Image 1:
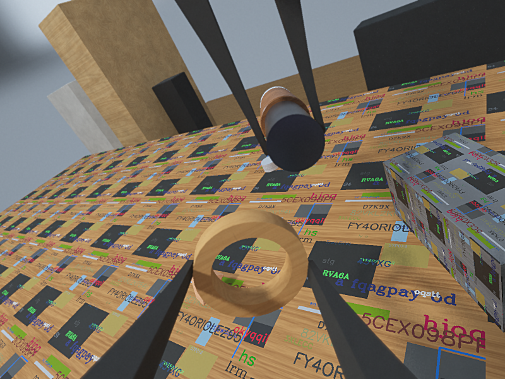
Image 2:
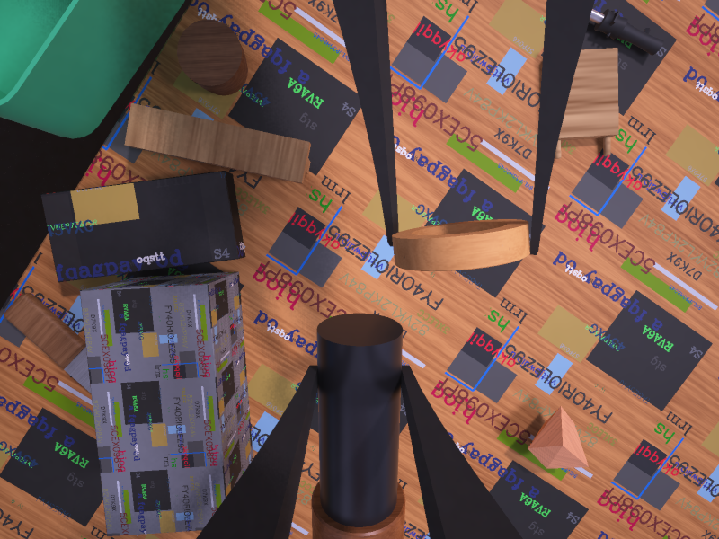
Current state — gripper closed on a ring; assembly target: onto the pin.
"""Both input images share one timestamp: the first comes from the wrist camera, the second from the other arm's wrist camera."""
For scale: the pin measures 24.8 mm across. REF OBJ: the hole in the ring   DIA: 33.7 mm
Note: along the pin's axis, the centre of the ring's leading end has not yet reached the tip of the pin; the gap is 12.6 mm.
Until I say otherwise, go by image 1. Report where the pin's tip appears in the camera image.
(295, 144)
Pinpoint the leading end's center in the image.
(248, 257)
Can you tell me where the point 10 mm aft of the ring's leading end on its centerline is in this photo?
(251, 271)
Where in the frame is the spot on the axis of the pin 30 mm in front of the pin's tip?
(305, 164)
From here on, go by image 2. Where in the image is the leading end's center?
(460, 257)
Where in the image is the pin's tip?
(359, 328)
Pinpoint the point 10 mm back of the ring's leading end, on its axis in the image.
(458, 230)
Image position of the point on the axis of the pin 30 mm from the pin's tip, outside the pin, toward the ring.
(360, 225)
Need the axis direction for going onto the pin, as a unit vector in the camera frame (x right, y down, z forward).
[-0.01, 0.97, 0.25]
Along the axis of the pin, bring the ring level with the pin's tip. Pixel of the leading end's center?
(458, 290)
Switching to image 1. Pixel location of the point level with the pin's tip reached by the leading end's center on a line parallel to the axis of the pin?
(249, 242)
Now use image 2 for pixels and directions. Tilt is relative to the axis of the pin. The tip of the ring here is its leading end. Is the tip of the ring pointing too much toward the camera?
Yes
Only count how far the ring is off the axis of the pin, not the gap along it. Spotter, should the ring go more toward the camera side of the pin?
Yes
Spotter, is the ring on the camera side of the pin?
No
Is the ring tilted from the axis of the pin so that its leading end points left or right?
Right
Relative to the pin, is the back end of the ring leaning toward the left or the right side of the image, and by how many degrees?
Toward the left side, 8 degrees
